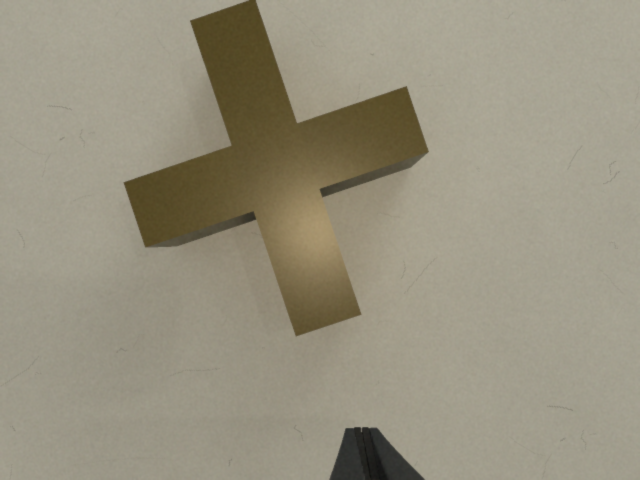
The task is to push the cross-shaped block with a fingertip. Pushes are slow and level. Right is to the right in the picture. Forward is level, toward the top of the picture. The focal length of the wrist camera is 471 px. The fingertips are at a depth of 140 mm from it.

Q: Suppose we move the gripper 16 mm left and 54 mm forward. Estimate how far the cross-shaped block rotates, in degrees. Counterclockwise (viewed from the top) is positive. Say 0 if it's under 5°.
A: 0
